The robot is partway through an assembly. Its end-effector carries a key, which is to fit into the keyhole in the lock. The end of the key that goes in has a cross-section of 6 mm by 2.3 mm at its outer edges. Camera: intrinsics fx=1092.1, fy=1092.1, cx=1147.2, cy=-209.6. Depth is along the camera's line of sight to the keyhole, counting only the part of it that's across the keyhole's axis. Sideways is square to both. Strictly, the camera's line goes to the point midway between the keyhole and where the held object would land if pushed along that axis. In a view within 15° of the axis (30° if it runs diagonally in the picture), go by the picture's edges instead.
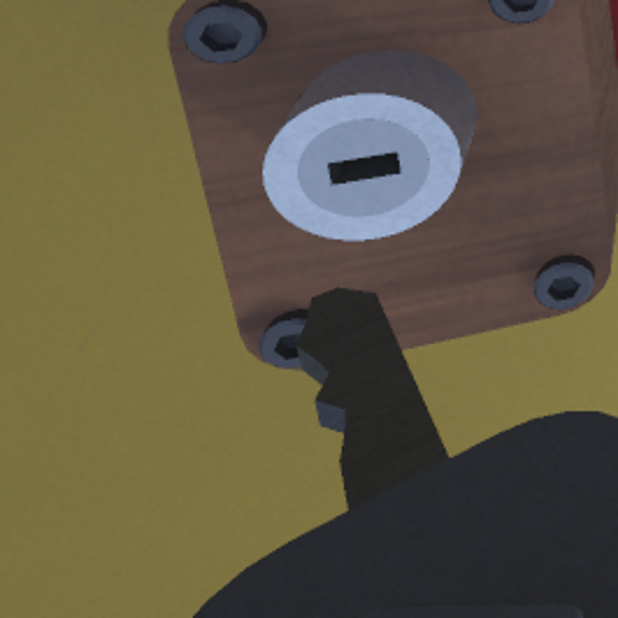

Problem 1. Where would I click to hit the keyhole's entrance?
(364, 168)
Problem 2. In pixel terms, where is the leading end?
(327, 304)
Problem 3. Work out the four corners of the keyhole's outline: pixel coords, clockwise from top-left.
(327, 163), (397, 151), (401, 173), (331, 185)
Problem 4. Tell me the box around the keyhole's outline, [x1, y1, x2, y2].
[327, 151, 401, 185]
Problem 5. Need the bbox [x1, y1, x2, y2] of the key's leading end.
[311, 287, 342, 321]
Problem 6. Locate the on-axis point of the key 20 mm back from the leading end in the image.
(382, 447)
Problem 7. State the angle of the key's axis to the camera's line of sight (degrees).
33
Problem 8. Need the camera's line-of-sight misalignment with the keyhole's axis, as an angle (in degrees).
34
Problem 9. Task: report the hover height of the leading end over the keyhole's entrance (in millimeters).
31.1
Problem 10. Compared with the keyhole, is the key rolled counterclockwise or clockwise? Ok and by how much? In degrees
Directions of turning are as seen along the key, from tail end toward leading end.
0 degrees
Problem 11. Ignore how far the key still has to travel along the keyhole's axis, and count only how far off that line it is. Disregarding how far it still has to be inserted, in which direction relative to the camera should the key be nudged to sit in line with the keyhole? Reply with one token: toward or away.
away
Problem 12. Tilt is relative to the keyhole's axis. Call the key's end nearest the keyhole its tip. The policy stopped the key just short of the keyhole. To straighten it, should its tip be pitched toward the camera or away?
Its tip should be pitched toward the camera.
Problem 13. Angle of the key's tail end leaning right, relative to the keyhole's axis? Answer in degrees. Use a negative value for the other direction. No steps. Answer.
20
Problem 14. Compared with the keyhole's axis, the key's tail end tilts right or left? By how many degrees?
20 degrees right
